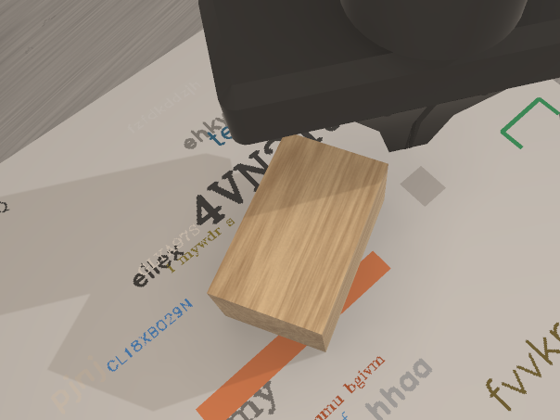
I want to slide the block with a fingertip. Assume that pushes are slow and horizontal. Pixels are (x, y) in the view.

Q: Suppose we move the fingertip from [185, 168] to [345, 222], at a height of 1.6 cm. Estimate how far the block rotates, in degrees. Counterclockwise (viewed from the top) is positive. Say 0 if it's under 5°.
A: -51
